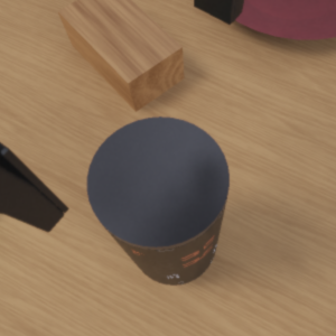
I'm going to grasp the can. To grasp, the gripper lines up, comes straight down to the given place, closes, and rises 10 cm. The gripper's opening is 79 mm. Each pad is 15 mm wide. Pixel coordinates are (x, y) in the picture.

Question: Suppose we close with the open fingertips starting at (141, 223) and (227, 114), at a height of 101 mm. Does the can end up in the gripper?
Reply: No.
